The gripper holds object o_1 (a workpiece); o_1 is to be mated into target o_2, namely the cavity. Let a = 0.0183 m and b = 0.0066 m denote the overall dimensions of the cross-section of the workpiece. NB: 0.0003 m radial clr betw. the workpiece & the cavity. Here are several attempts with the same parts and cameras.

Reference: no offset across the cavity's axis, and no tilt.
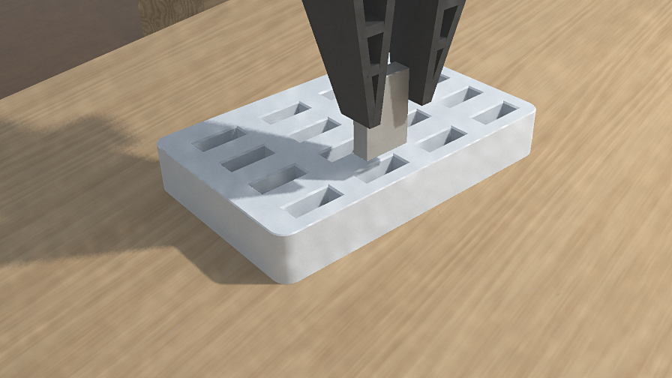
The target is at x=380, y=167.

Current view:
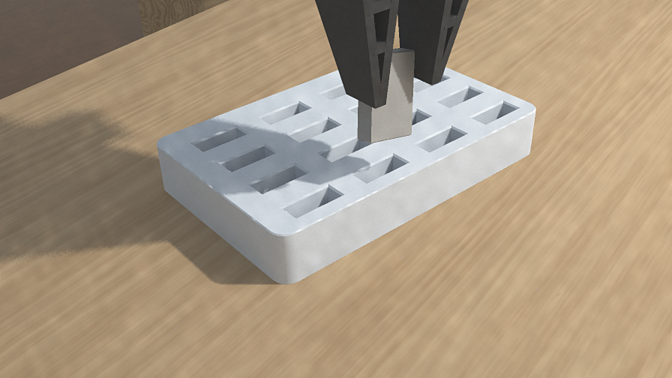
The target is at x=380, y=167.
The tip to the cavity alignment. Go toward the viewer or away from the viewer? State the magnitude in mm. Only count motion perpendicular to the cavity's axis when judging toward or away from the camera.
away, 3.3 mm
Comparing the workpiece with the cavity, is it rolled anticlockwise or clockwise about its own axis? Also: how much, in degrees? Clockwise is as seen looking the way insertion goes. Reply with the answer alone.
0°
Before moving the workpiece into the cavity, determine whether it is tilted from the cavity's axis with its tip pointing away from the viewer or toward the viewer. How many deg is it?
toward, 16°
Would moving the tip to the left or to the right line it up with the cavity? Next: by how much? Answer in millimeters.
left, 1.3 mm
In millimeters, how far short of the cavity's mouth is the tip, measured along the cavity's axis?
13.9 mm

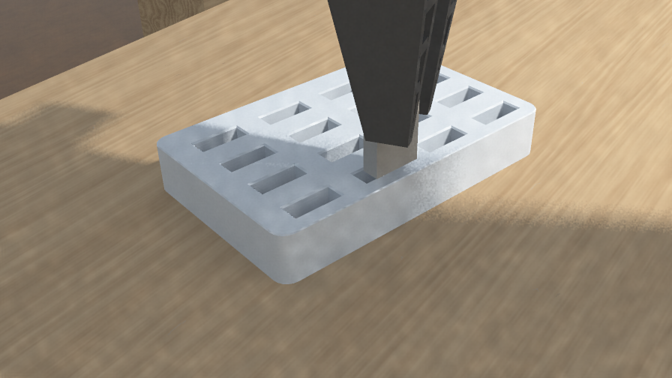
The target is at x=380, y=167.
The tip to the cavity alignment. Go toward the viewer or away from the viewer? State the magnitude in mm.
away, 3.5 mm
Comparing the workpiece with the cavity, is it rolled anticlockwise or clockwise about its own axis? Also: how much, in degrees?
clockwise, 1°
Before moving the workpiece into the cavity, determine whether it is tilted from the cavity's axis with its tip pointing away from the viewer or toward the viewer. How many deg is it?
away, 2°
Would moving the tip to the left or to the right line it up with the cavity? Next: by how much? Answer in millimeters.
left, 3.4 mm
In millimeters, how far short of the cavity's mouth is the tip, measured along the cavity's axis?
3.2 mm

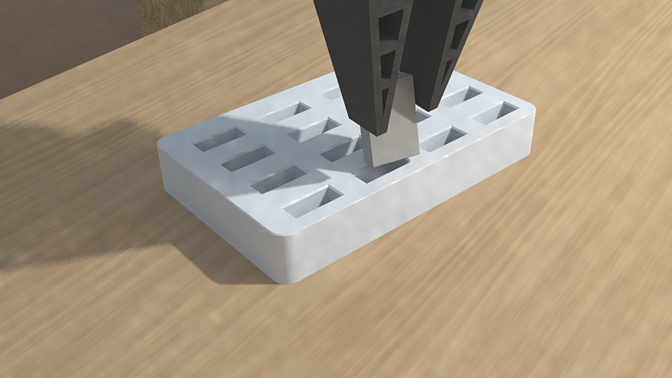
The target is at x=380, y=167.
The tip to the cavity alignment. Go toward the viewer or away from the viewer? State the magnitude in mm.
toward, 2.5 mm
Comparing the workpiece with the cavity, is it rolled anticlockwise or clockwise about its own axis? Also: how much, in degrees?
clockwise, 13°
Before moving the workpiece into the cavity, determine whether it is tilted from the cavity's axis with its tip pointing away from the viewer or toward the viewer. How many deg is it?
toward, 12°
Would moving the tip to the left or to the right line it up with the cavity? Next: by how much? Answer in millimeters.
left, 4.0 mm
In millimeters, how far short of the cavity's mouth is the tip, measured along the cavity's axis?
2.1 mm

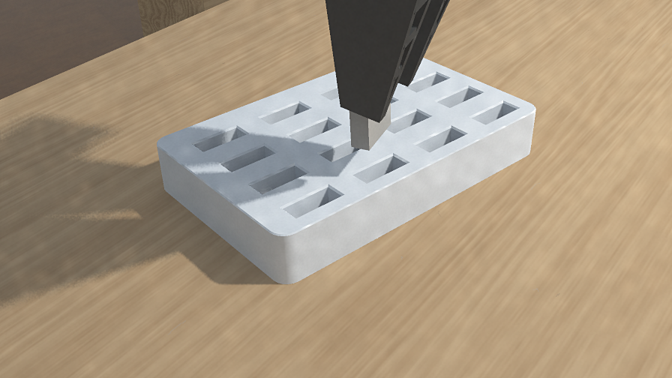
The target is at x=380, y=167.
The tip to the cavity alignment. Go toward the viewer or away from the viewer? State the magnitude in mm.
toward, 3.4 mm
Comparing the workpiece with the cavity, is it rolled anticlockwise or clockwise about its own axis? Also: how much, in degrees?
anticlockwise, 24°
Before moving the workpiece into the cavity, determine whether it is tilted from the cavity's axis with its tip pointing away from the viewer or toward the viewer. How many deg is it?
away, 2°
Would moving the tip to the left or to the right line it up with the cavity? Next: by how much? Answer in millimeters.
right, 3.1 mm
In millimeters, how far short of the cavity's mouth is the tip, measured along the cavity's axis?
10.6 mm

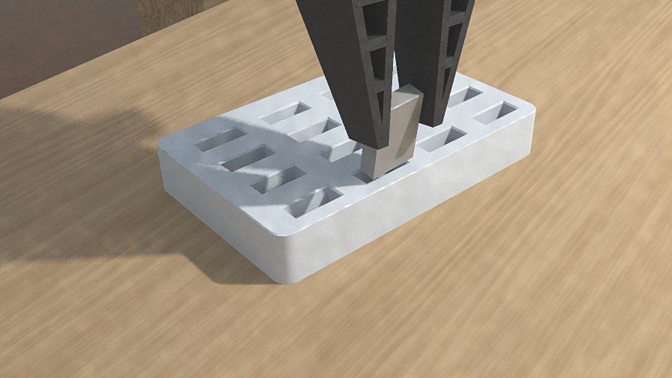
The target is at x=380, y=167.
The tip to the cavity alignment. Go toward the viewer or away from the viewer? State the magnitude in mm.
away, 1.8 mm
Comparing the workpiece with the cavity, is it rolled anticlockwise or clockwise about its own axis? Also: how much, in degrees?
0°
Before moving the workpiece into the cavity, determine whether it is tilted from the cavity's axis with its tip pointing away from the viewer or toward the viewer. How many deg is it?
away, 11°
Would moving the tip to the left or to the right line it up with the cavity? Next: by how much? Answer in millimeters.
left, 2.1 mm
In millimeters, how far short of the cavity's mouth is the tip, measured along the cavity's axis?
2.8 mm

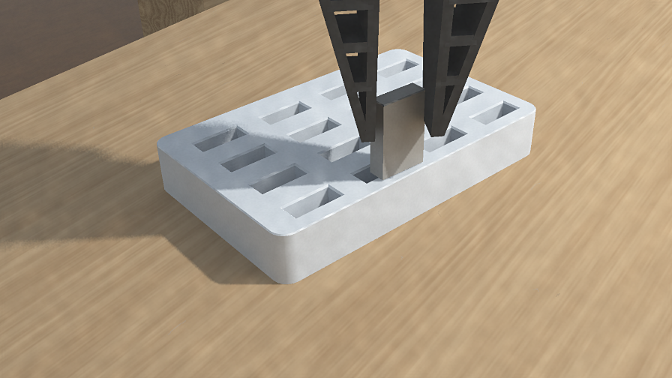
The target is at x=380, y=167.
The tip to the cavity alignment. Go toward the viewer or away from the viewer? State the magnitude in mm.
away, 0.1 mm
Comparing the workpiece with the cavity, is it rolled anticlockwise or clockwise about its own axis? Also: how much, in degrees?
clockwise, 2°
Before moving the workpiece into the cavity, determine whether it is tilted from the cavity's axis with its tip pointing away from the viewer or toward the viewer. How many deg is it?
0°
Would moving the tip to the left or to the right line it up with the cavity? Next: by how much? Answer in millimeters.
left, 5.6 mm
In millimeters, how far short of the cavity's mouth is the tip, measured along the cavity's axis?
0.1 mm

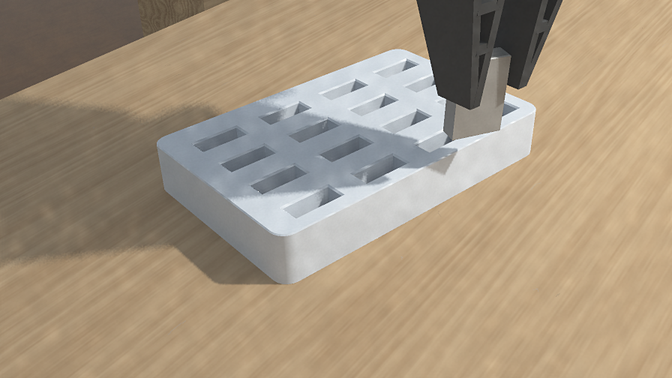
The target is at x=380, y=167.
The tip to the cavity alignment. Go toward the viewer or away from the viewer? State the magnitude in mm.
toward, 8.0 mm
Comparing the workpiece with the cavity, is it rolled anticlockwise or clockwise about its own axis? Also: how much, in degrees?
clockwise, 19°
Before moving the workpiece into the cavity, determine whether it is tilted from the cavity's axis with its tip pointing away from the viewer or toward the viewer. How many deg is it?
away, 2°
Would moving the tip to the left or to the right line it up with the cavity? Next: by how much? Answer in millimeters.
left, 30.3 mm
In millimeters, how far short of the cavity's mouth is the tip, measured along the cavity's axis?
11.3 mm
